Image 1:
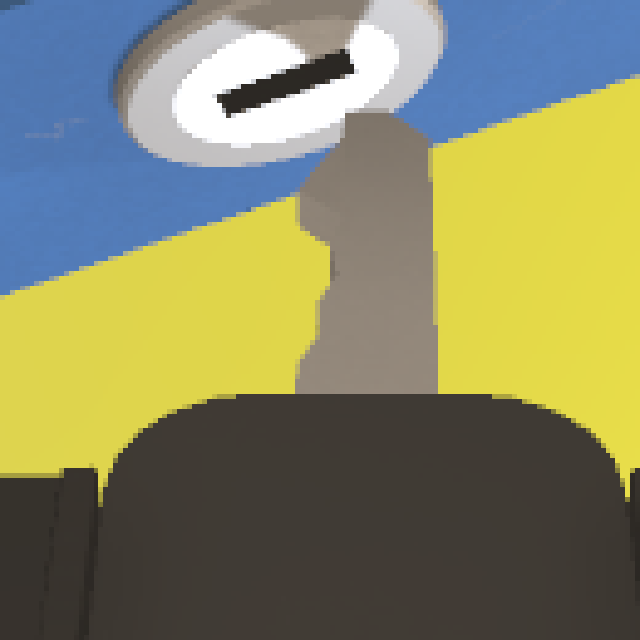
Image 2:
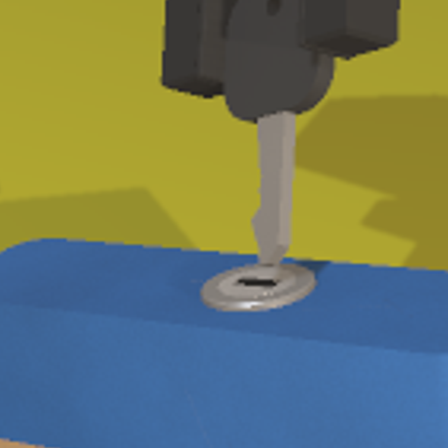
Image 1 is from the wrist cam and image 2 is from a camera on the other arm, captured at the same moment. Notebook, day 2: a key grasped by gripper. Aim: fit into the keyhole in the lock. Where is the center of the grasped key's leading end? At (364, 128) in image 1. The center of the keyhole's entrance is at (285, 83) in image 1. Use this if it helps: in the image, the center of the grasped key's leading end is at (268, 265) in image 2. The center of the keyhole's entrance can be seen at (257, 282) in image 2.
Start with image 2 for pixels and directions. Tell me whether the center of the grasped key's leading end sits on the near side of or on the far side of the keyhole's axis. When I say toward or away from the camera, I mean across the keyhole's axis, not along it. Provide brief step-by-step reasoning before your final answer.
Image 2: tip at (268, 265), keyhole at (257, 282)
Image 1: tip at (364, 128), keyhole at (285, 83)
Let g be the gap along the axis, d the offset away from image 2's camera, and s the offset to the right in image 2
s ≈ 2.4 mm
In image 2 it looks 2.7 mm out along the axis: 0.94 g + 0.35 d = 2.7
In image 1 it looks 3.8 mm out along the axis: 0.88 g - 0.36 d - 0.31 s = 3.8
Solving: g = 4.0 mm, d = -2.9 mm
Answer: near side

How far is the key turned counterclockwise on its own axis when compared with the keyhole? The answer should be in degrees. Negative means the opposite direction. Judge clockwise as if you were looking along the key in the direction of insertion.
-16

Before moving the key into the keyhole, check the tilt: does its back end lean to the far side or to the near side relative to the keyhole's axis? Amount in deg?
31° to the far side

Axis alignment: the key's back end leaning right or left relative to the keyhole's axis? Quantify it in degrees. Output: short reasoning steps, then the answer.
Tip at (268, 265)
30 mm back along its center line: (276, 98)
If it were straight, that would be at (243, 100)
The difference has a component of 34.1 px right
At about 5.96 px/mm, that's 34.1 / 5.96 = 5.7 mm
Its back end leans asin(5.7 / 30) = 11° that way, so its tip points left
Answer: 11° right

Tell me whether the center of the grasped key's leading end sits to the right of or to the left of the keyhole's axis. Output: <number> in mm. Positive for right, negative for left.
2.4

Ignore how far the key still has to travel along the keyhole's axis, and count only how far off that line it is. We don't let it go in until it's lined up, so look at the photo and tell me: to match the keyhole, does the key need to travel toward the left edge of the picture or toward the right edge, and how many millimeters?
Toward the left edge, 2.4 mm
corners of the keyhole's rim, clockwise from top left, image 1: (213, 94), (346, 47), (357, 72), (226, 117)
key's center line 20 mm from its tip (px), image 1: (364, 338)
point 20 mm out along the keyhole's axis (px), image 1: (377, 387)
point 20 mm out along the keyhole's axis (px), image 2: (240, 175)
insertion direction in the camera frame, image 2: [0.21, 0.93, 0.30]
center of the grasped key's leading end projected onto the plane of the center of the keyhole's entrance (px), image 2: (271, 286)
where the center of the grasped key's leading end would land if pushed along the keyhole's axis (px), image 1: (346, 69)

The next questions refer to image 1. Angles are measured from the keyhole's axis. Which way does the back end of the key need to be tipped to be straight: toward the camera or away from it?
The back end needs to be tipped away from the camera.

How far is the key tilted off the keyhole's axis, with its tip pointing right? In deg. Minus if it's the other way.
10

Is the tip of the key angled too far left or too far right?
Too far right
